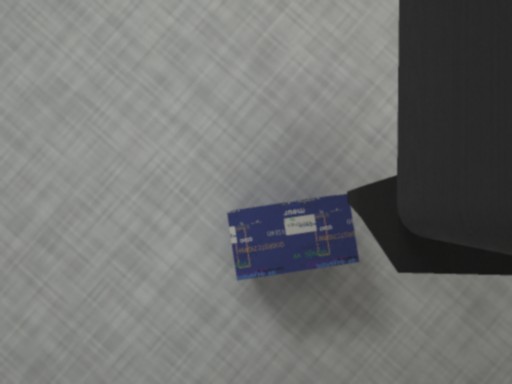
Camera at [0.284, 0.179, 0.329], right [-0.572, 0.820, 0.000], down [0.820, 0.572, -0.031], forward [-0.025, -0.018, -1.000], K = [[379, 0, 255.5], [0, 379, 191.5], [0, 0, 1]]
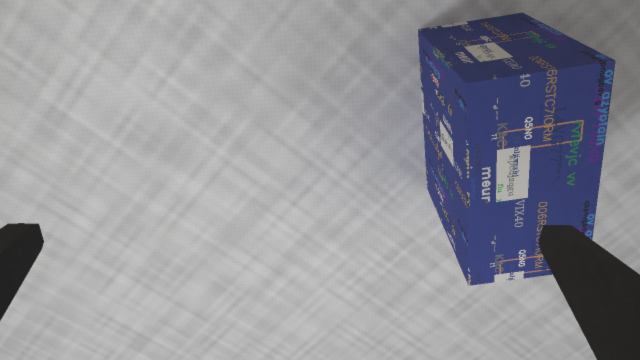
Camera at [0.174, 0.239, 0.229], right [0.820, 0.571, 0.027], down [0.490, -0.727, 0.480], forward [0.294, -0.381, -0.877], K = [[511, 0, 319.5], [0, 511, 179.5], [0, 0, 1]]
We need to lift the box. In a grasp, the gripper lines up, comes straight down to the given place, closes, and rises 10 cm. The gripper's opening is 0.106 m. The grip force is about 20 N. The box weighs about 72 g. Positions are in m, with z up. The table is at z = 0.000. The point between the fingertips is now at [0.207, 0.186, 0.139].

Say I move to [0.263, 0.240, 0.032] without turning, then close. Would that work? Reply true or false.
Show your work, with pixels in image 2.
Open fingertips: [361, 44] and [630, 48]
Their height above the table: 0.032 m
Way in: clear.
The fingers overlap it by 0.045 m from their tips.
Width at the pads: 0.047 m
Once gripped, the pads press on it about 5° from head-on.
Weight: about 72 g
Center of mass: [497, 141], 0.040 m horizontally from the middle of where it's gripped
The pads can hold that.
Answer: true

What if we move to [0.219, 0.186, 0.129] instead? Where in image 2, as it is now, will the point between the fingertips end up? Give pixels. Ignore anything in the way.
[338, 232]

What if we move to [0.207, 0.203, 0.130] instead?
[337, 157]

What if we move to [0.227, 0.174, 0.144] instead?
[337, 326]

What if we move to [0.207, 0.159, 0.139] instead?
[231, 312]

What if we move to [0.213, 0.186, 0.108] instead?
[316, 178]

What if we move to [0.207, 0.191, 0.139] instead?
[308, 216]

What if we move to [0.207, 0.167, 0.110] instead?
[258, 220]
